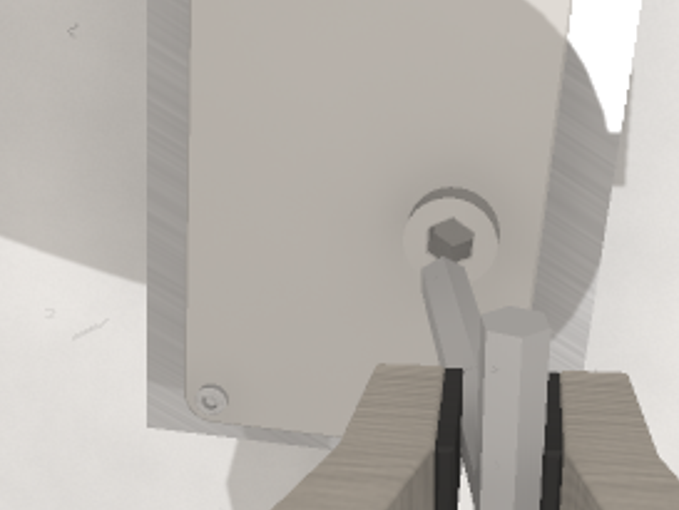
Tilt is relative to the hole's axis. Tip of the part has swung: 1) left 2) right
1

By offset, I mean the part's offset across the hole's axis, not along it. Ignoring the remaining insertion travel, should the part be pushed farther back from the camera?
No.
